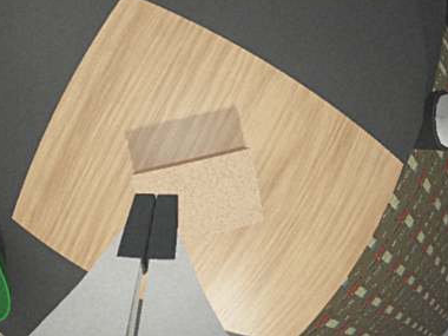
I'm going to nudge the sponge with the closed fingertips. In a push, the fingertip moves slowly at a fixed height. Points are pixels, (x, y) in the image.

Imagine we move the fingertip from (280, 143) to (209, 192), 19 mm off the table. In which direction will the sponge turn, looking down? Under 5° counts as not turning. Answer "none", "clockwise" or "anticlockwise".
none
